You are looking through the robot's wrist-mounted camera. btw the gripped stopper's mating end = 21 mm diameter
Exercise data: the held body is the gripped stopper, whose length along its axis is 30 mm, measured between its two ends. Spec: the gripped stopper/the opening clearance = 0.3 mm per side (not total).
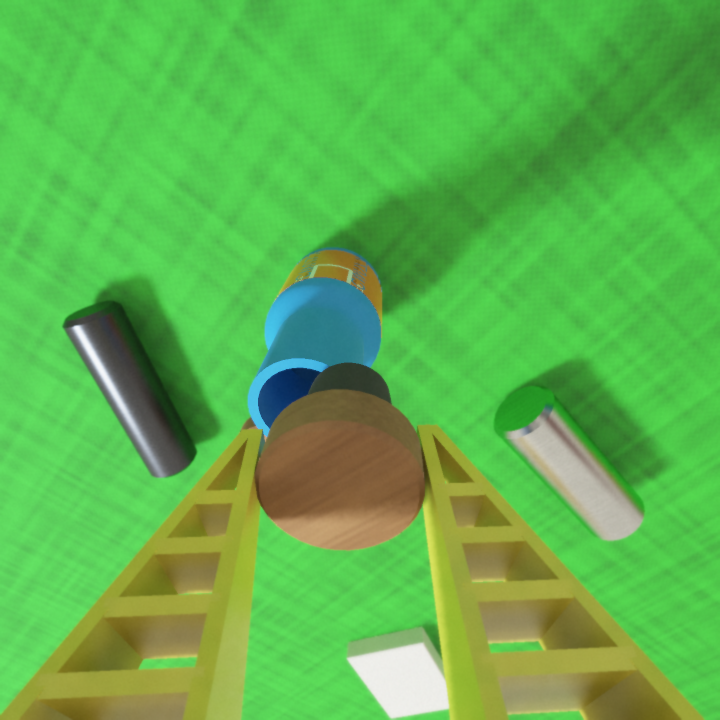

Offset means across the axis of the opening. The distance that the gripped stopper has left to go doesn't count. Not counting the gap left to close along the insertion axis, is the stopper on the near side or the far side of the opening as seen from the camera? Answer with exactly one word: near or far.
near
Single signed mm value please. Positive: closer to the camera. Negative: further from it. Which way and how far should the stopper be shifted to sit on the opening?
-6.1
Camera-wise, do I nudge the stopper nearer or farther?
farther
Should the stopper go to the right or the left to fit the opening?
It should go to the left.
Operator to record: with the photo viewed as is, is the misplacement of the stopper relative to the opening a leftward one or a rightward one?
Rightward
